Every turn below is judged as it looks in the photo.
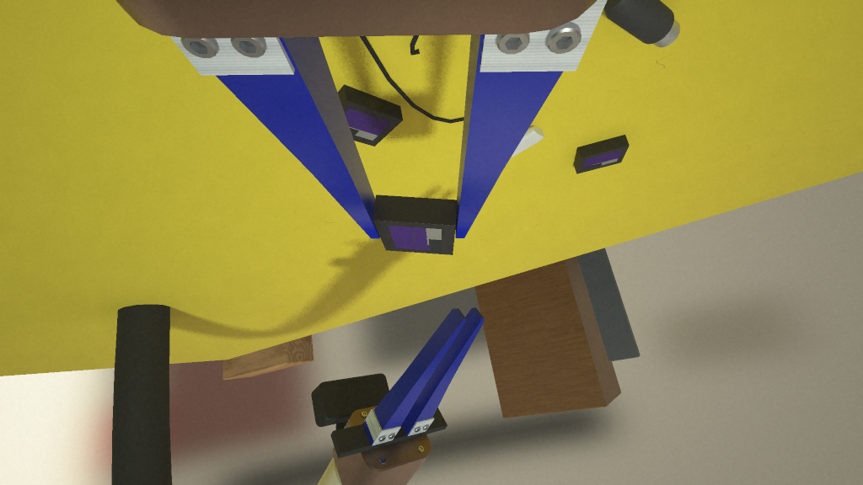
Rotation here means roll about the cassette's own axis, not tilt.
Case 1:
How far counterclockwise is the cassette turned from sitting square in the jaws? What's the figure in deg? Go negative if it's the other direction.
-4.3
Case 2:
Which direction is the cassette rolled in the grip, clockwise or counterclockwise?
clockwise
